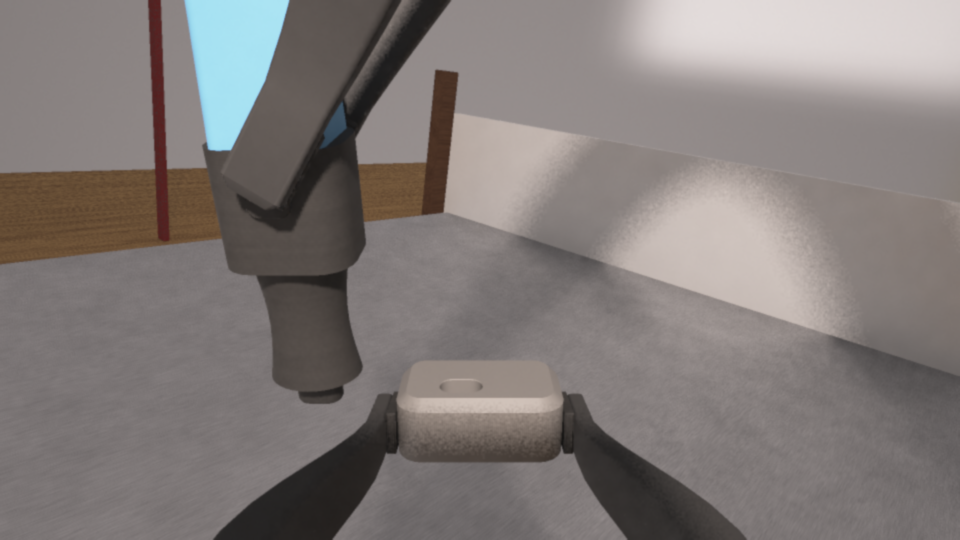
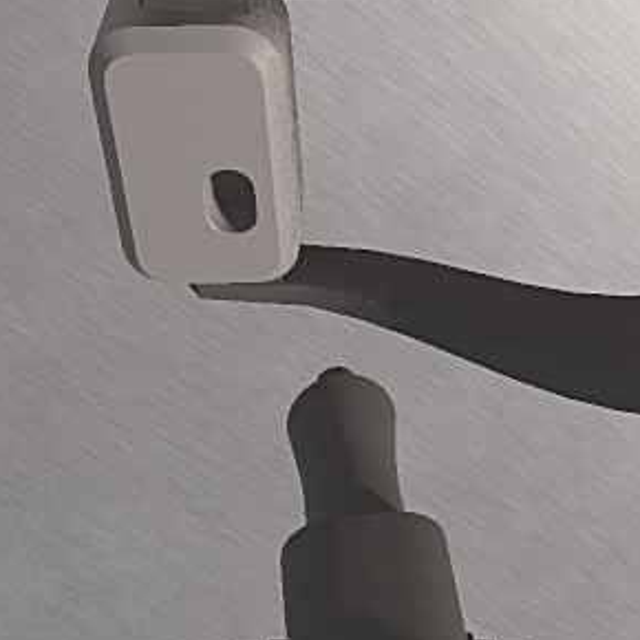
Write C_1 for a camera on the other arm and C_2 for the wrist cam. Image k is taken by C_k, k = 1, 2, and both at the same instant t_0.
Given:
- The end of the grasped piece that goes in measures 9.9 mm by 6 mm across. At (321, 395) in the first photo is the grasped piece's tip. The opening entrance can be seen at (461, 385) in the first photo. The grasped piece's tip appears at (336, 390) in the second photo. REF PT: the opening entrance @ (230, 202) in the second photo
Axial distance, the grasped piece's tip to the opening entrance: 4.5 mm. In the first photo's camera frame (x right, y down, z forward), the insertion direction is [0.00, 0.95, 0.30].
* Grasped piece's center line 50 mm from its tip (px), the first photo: (287, 176)
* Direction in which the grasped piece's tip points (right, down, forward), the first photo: [0.01, 0.90, 0.43]
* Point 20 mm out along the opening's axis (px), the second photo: (215, 298)
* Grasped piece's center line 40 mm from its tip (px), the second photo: (369, 613)
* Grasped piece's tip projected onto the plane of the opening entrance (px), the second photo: (337, 369)
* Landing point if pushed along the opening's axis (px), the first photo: (323, 413)
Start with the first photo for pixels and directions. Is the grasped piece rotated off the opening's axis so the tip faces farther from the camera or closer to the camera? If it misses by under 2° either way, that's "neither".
Farther
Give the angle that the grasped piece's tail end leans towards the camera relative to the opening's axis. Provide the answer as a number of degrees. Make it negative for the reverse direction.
+7
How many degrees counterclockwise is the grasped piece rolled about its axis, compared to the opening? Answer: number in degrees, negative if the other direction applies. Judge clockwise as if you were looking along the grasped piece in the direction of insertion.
-2
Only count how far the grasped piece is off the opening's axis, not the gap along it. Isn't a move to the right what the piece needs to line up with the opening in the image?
Yes
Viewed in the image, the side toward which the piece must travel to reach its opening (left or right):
Right
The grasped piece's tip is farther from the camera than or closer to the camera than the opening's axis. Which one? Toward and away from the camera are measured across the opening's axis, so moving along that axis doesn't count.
Closer
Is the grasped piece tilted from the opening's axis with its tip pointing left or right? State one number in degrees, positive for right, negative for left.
+2
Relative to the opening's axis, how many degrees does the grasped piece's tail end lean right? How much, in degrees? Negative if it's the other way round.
-2
